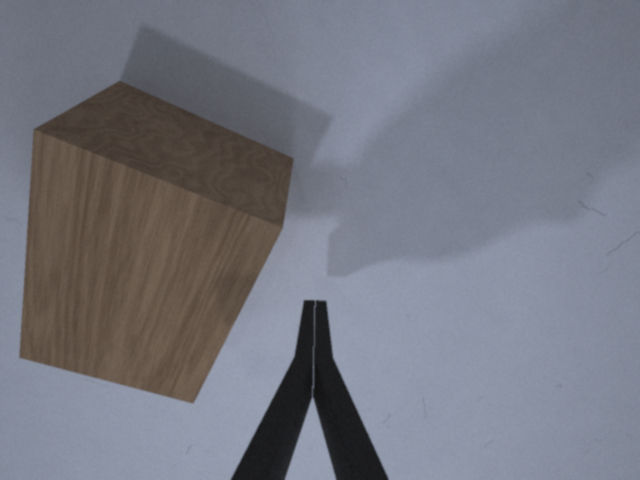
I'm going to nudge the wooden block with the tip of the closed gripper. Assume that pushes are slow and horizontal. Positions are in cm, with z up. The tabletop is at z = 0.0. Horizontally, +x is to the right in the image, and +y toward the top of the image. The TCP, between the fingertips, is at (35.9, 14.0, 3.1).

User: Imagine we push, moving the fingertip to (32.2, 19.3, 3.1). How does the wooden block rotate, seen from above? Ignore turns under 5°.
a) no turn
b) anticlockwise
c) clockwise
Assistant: b

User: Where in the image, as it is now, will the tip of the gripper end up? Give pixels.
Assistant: (195, 202)

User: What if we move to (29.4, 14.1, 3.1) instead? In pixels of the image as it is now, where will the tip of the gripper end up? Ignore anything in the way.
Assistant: (147, 317)

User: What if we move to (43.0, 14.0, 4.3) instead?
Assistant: (507, 346)

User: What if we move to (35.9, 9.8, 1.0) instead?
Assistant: (316, 348)

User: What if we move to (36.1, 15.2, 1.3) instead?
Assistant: (319, 267)

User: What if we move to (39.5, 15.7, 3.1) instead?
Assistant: (411, 288)

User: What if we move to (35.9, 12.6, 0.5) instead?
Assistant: (315, 301)

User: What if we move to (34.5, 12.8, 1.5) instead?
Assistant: (282, 312)
